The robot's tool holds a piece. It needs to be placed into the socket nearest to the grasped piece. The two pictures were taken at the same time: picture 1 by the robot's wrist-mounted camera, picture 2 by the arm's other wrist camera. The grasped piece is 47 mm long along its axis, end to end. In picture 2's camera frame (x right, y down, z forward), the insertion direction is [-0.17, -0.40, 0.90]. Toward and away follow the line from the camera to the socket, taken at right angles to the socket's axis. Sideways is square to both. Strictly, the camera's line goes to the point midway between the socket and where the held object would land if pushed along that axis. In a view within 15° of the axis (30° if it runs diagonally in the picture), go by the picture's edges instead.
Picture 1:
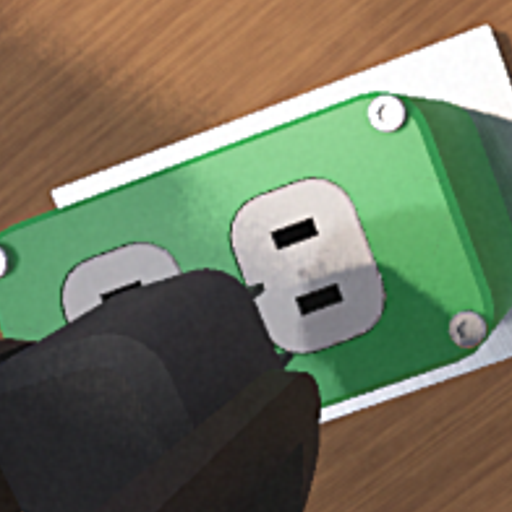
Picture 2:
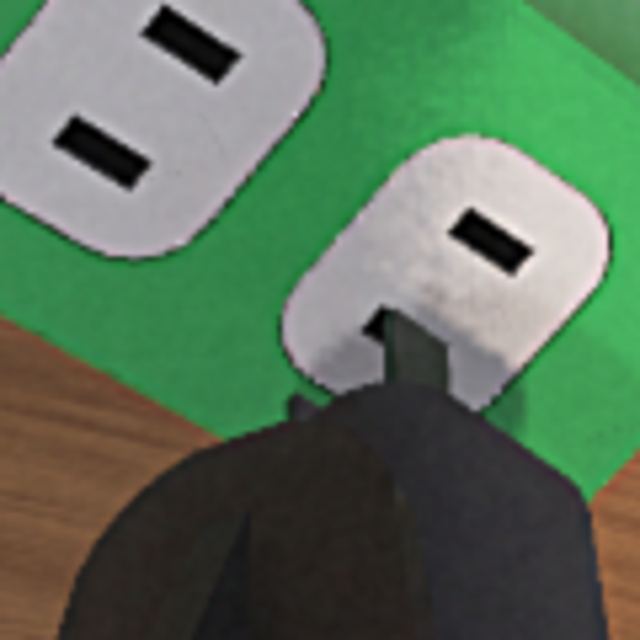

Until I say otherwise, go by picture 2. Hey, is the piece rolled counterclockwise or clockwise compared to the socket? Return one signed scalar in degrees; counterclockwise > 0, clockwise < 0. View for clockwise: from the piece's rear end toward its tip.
-2.7
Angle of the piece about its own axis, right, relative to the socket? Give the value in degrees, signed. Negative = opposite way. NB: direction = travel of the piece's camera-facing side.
2.7
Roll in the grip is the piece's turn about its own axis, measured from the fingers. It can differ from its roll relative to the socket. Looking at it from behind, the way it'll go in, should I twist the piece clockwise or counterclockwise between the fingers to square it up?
clockwise
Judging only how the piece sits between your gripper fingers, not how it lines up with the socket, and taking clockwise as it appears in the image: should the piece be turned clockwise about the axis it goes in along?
Yes
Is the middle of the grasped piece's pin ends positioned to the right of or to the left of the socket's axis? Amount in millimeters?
9.0 mm left
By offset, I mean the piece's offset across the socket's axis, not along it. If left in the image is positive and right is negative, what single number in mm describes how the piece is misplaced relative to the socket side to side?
+9.0 mm
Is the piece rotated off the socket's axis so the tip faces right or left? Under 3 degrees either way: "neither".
Right
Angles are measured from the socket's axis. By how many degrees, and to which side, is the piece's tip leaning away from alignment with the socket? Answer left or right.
8.9 degrees, right
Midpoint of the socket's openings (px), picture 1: (306, 266)
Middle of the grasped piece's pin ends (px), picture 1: (262, 324)
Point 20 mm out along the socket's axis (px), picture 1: (256, 287)
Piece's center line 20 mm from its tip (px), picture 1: (204, 377)
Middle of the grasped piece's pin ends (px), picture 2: (365, 370)
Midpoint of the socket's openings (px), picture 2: (447, 290)
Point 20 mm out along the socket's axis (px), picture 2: (490, 422)
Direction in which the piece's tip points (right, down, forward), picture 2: [-0.03, -0.49, 0.87]
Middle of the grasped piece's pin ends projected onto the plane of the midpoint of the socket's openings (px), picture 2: (351, 307)
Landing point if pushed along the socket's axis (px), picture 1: (287, 311)
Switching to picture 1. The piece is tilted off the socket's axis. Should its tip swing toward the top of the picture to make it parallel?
No
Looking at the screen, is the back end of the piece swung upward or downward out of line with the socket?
downward
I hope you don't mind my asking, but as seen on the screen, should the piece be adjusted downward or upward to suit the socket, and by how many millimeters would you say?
Upward, 5.9 mm
